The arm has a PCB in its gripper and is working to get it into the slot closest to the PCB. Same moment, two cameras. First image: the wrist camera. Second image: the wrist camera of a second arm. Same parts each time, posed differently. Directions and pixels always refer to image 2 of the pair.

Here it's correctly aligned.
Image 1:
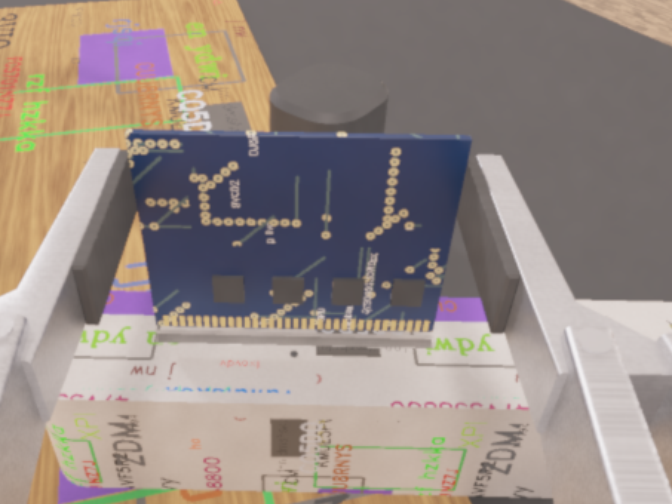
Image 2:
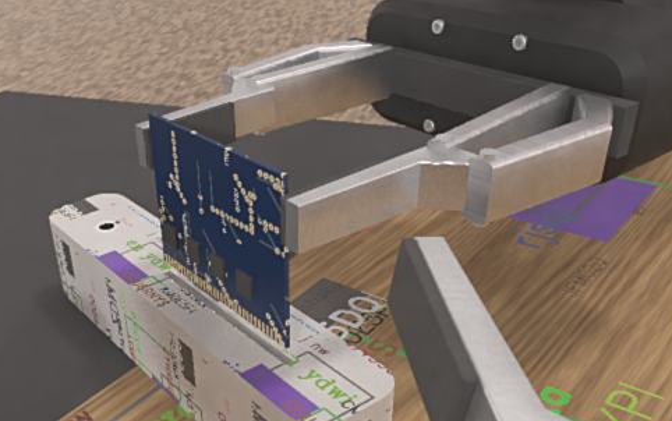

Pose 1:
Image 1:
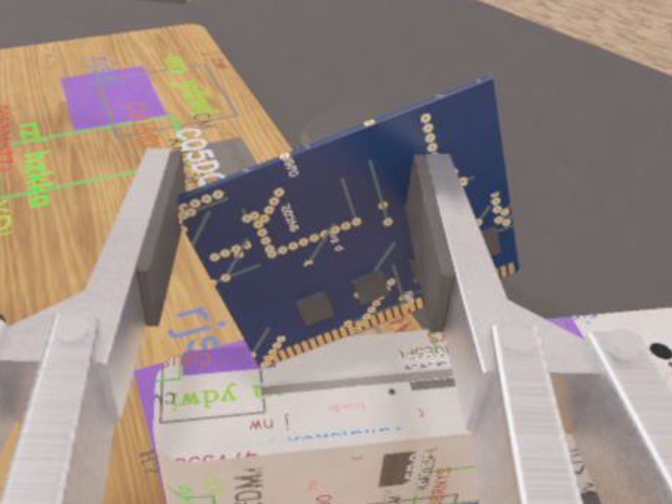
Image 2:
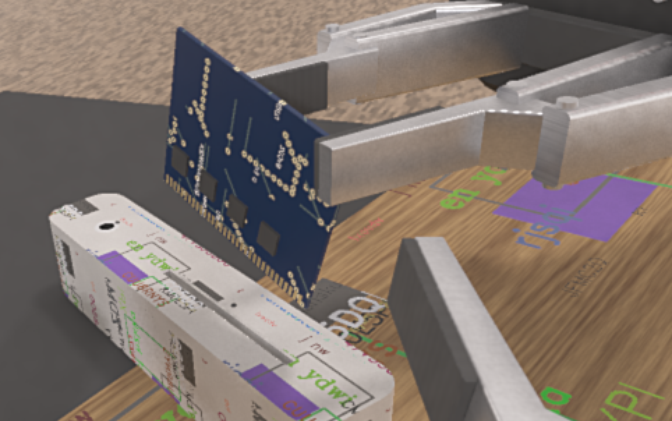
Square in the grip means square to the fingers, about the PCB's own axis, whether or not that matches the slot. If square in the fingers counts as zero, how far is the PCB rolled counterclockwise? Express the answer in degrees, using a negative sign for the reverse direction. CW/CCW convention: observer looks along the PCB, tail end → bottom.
13.1

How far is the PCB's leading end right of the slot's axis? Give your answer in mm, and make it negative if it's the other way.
4.4

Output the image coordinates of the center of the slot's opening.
(221, 311)

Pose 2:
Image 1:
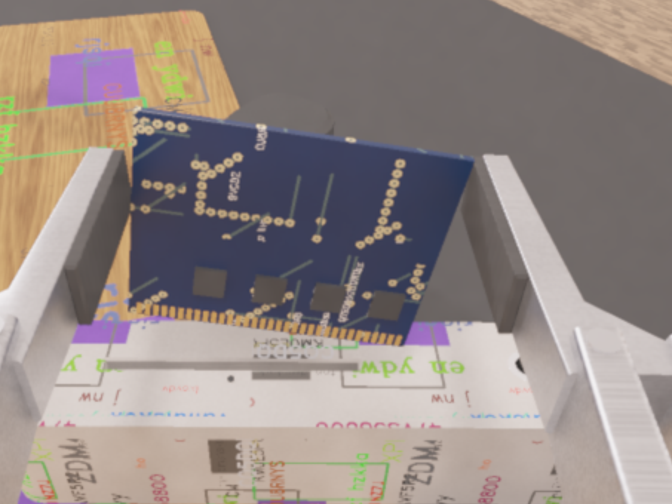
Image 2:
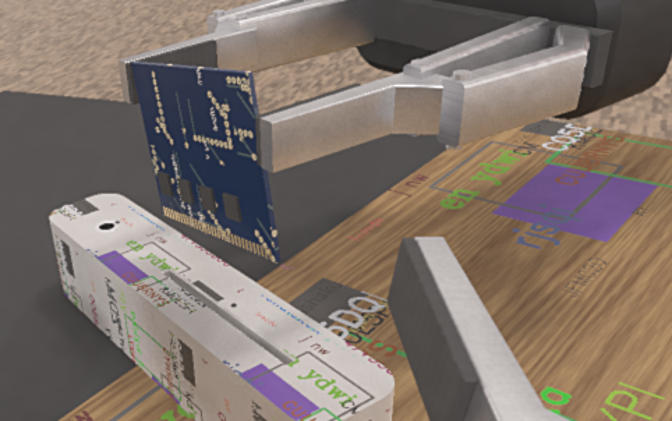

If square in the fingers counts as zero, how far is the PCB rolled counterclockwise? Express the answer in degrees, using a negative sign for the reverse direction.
0.1

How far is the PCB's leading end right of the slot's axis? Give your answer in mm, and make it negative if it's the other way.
-0.3

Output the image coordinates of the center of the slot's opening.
(221, 311)

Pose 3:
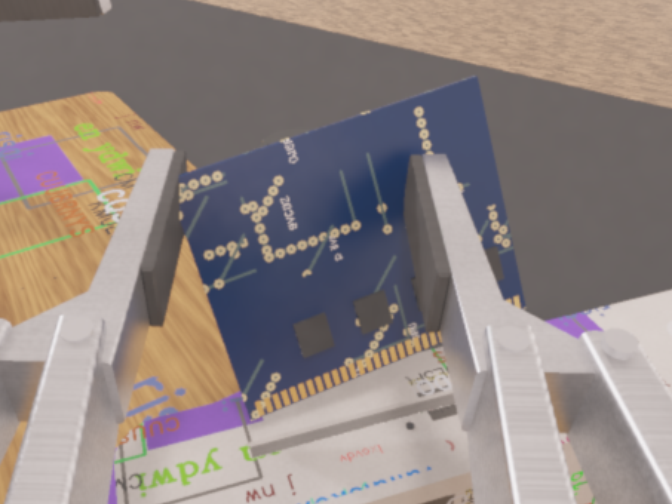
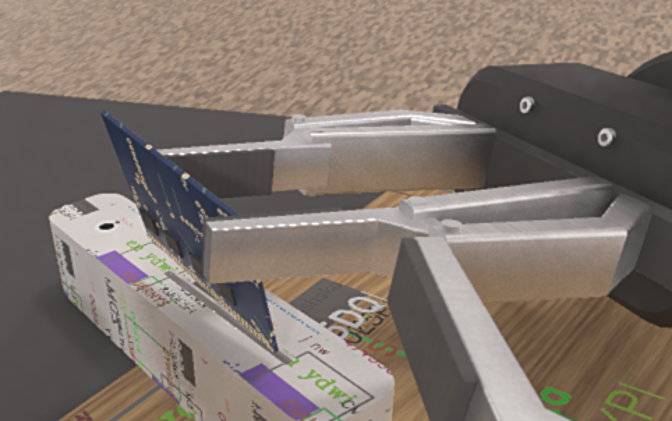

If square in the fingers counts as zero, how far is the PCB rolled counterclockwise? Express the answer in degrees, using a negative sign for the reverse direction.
15.6

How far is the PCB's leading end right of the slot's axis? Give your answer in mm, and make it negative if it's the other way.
-3.9

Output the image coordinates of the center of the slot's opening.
(221, 311)

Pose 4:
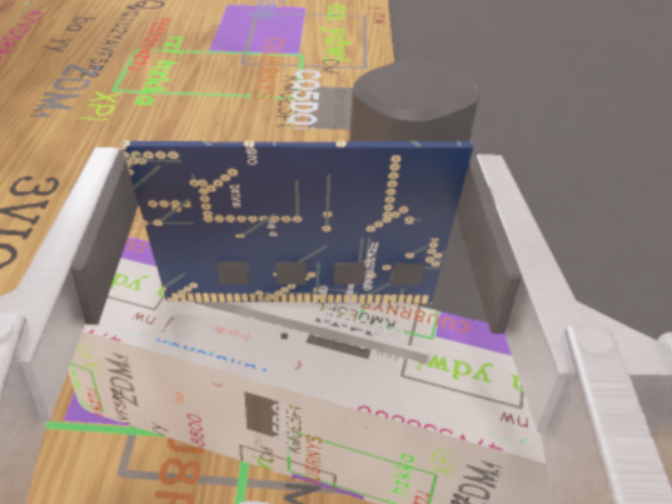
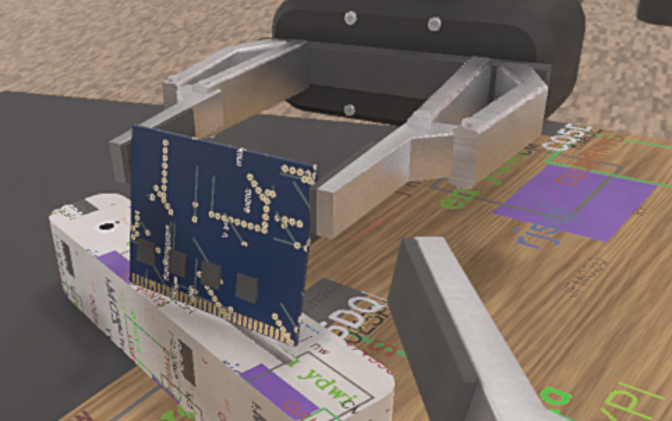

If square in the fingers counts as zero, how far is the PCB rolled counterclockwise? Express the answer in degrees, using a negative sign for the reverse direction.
0.1

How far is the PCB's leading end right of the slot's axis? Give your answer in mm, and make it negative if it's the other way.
-4.9

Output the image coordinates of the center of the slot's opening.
(221, 311)
